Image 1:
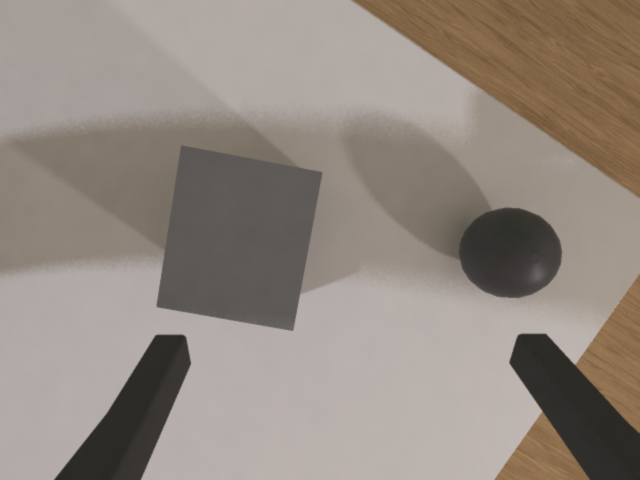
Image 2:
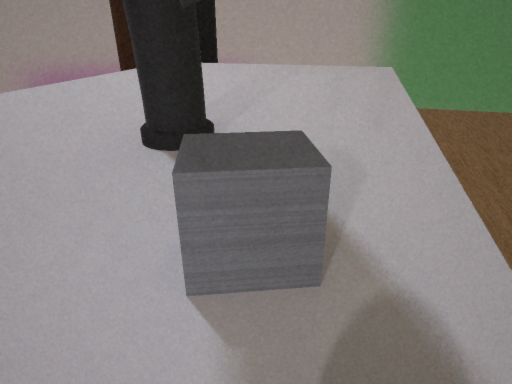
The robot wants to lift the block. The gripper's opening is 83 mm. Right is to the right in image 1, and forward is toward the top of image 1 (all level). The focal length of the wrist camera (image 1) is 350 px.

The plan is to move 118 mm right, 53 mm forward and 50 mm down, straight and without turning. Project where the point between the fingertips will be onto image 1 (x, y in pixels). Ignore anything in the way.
(637, 166)

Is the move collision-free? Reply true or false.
true

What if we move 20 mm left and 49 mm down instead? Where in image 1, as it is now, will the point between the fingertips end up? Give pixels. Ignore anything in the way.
(286, 301)

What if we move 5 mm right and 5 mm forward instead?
(373, 331)

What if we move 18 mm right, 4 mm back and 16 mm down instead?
(404, 339)

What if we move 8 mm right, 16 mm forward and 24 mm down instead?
(369, 272)

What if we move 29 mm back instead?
(351, 454)

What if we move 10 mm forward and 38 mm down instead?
(340, 280)

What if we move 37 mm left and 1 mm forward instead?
(208, 345)

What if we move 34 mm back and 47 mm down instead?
(338, 384)
